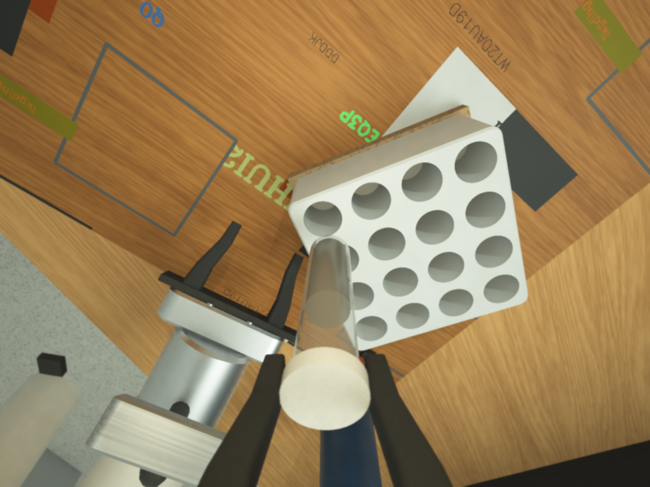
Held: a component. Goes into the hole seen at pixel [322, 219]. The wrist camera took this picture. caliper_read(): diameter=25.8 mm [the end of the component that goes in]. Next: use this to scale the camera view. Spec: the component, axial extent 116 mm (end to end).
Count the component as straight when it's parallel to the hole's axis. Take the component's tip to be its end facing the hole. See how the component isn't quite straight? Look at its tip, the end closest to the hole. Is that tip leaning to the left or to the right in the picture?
Right
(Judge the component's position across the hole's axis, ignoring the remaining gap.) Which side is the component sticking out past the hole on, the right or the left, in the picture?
right
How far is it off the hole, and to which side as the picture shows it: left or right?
4.4 mm to the right
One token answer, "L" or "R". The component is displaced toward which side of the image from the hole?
R
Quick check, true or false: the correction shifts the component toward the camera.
True
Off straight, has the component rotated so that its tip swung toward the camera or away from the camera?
Away from the camera
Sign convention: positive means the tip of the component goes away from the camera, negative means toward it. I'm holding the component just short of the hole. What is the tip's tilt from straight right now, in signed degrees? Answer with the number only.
4
